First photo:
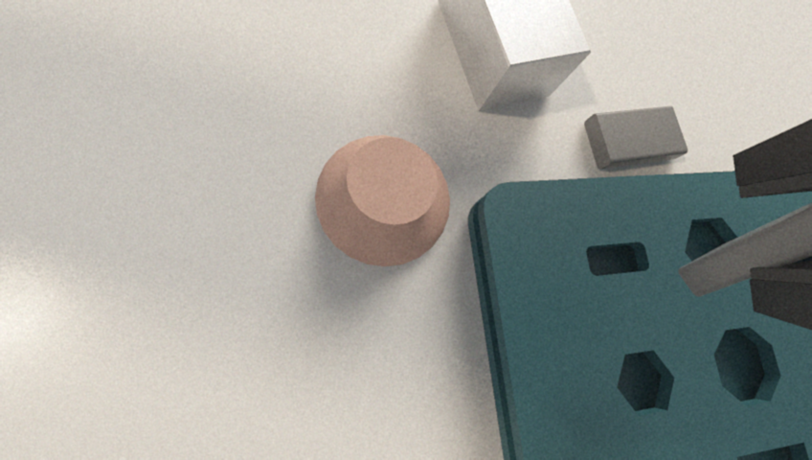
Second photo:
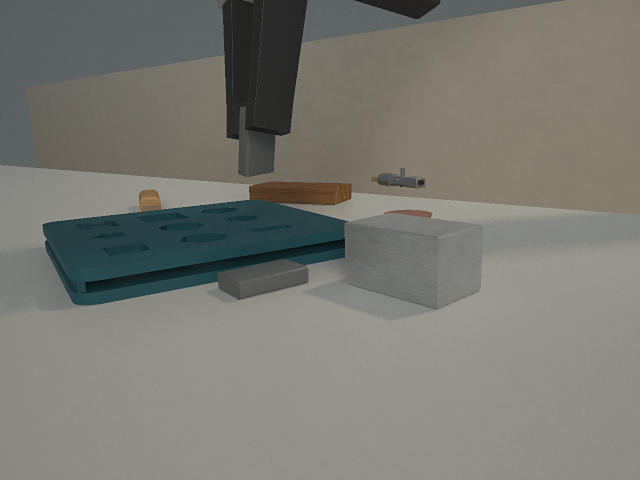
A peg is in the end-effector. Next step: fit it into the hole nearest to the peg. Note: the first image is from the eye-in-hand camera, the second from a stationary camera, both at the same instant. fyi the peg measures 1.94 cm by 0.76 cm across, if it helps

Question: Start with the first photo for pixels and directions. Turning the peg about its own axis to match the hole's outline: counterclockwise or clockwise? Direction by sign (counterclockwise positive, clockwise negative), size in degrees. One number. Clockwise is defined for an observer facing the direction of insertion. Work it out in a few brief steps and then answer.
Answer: Across its leading end, its midline runs from (703, 255) to (724, 282)
Matched to the hole, that would run from (707, 254) to (720, 284)
So it's rolled about 18° counterclockwise
=> -18
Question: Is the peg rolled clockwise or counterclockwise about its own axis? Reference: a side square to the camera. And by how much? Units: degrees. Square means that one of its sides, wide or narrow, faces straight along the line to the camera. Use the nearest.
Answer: counterclockwise, 4°
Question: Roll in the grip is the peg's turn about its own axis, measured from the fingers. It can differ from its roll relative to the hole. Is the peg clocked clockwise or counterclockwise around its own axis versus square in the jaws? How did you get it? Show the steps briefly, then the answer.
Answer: Across its leading end, its midline runs from (703, 255) to (724, 282)
Square in the fingers, that would run from (706, 254) to (720, 283)
So it's rolled about 17° counterclockwise
=> counterclockwise
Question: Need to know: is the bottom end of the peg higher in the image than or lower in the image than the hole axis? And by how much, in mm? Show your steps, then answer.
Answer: Leading end at (713, 268), hole at (618, 258)
Gap along the axis ≈ 28.2 mm
Pushed straight in, it lands at (633, 282)
Its miss has a component of 27.0 px down in the image
Scale that way ≈ 3.34 px/mm
Offset = 27.0 / 3.34 = 8.1 mm
=> lower, 8.1 mm
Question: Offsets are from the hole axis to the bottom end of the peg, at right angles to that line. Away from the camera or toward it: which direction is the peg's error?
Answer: Away from the camera.
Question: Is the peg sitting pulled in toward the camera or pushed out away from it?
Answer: Pushed out away from the camera, 2.6 mm.
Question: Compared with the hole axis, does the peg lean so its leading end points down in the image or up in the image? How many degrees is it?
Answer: down, 11°
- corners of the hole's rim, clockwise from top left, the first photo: (584, 246), (643, 241), (650, 270), (591, 276)
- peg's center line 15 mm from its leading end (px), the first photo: (769, 245)
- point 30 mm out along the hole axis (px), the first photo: (700, 236)
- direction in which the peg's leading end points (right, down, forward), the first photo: [-0.15, 0.42, 0.90]
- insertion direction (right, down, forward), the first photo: [-0.19, 0.24, 0.95]
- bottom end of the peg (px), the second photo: (256, 172)
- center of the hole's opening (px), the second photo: (271, 228)
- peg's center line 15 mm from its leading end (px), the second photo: (257, 143)
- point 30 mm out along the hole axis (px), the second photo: (268, 169)
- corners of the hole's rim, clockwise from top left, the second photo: (249, 229), (285, 224), (293, 226), (257, 232)
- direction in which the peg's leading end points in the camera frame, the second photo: [-0.08, 0.92, 0.38]
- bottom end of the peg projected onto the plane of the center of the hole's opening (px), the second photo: (259, 226)
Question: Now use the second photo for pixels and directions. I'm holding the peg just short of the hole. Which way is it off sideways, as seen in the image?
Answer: Left.
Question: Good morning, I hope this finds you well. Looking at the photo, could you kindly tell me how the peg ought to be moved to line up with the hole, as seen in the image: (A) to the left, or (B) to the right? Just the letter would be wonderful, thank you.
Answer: B
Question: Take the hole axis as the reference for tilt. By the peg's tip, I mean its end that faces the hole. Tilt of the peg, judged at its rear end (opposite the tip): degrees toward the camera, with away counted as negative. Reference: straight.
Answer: 10°
